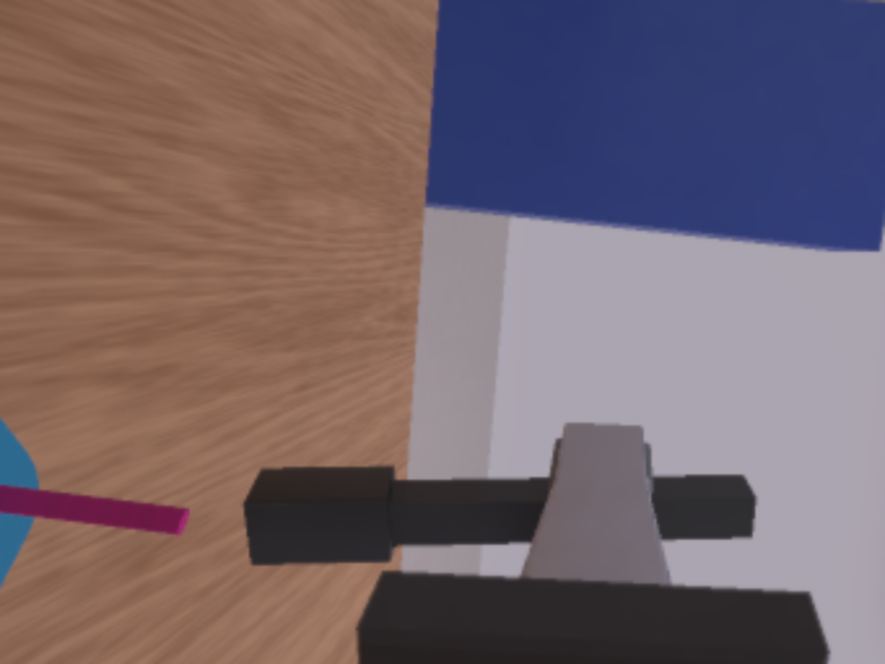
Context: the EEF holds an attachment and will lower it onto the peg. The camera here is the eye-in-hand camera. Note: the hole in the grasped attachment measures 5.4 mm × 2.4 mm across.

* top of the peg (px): [183, 521]
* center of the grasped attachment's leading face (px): [256, 515]
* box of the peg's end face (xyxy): [177, 508, 189, 535]
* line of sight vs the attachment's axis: 77 degrees
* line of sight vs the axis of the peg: 65 degrees
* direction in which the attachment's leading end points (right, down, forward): [-0.99, 0.02, -0.10]
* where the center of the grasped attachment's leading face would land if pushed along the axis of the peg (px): [203, 509]
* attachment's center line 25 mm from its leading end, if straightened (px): [400, 533]
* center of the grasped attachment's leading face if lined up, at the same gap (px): [238, 528]

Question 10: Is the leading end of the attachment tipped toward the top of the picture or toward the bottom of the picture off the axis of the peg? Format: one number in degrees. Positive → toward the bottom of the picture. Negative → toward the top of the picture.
9

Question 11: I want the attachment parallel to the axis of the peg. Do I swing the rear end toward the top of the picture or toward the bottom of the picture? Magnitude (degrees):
down, 9 degrees

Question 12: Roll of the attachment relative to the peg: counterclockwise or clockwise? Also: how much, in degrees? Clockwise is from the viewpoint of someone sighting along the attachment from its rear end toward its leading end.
clockwise, 33 degrees

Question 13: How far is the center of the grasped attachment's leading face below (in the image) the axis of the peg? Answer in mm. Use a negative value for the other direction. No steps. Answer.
-2.5

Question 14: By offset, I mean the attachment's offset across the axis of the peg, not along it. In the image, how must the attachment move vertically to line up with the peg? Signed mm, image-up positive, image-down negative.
-2.5 mm

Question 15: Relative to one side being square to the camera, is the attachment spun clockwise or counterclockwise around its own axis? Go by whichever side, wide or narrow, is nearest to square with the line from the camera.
counterclockwise

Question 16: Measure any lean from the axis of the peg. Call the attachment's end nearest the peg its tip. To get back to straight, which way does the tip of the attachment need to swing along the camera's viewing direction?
Away from the camera

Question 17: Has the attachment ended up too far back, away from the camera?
Yes

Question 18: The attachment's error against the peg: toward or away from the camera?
Away
